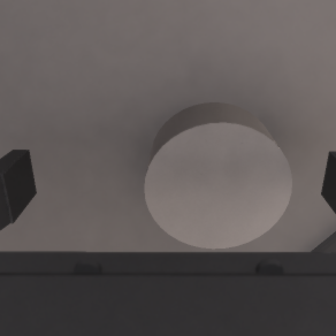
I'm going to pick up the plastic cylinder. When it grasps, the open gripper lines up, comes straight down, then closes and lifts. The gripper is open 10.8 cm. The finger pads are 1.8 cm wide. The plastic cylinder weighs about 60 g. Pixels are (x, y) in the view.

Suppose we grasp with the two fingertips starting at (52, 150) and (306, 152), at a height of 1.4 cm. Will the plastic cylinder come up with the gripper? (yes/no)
yes
